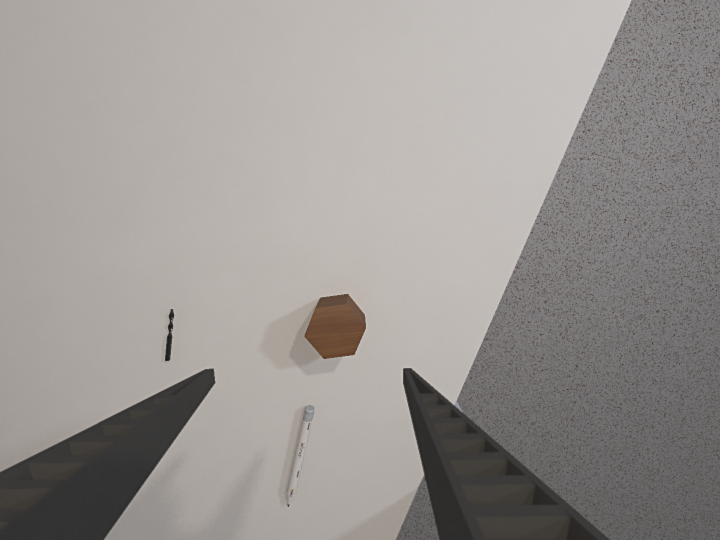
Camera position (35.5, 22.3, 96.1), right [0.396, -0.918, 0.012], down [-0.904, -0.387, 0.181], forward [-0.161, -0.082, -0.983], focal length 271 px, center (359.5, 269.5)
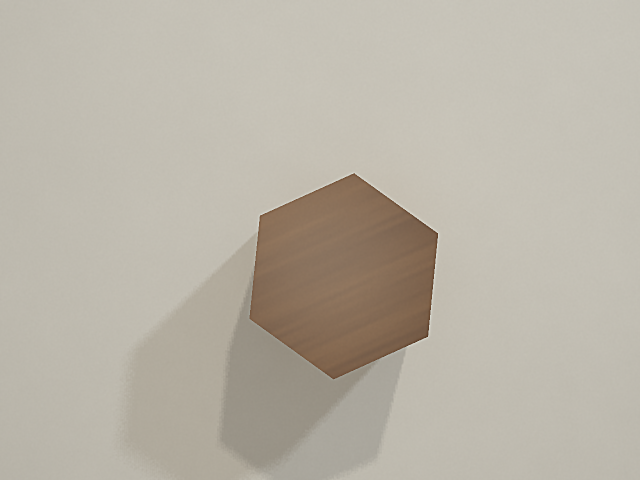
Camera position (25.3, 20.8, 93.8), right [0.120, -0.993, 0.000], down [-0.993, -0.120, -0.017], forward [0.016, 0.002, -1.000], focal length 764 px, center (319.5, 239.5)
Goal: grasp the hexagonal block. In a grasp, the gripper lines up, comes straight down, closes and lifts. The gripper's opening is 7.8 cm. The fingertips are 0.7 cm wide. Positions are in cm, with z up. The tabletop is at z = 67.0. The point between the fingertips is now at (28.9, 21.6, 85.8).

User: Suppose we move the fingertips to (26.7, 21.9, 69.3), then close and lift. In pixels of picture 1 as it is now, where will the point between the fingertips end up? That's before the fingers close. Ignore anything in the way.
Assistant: (325, 302)

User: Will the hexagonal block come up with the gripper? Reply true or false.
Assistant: false

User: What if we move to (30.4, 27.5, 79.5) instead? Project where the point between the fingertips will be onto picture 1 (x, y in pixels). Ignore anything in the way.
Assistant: (246, 265)

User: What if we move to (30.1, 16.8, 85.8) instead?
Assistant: (426, 392)
